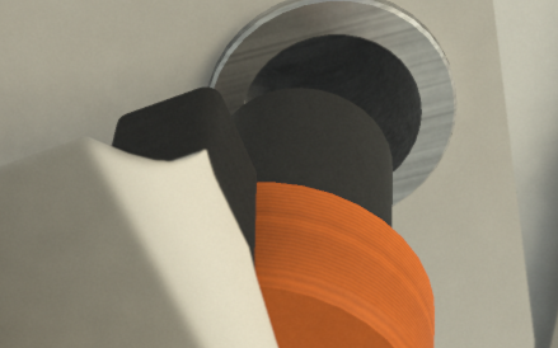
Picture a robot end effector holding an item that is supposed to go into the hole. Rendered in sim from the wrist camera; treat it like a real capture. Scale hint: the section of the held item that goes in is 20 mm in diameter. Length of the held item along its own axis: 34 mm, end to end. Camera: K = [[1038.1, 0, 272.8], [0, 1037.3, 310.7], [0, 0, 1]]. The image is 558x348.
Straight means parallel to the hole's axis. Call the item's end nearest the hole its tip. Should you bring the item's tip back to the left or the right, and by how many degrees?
The left, 11°

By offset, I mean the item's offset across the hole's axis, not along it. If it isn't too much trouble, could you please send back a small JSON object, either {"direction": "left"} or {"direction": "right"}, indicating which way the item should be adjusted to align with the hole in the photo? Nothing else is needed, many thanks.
{"direction": "right"}

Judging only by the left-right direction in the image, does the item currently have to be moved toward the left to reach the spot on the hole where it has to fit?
No

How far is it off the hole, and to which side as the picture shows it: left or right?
3.9 mm to the left

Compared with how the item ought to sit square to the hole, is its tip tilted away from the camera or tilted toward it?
Toward it
